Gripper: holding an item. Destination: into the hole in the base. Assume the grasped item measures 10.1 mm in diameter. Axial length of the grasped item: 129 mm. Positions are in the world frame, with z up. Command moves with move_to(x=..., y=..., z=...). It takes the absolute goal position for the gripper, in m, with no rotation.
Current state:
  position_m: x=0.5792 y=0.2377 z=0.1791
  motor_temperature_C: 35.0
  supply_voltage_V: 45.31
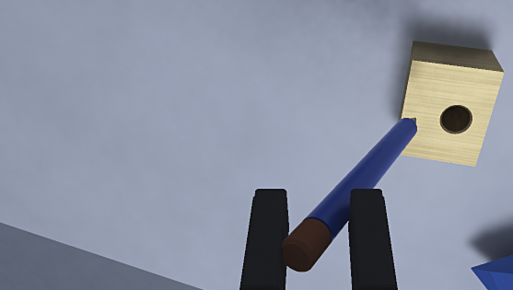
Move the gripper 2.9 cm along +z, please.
move_to(x=0.5792, y=0.2377, z=0.2081)
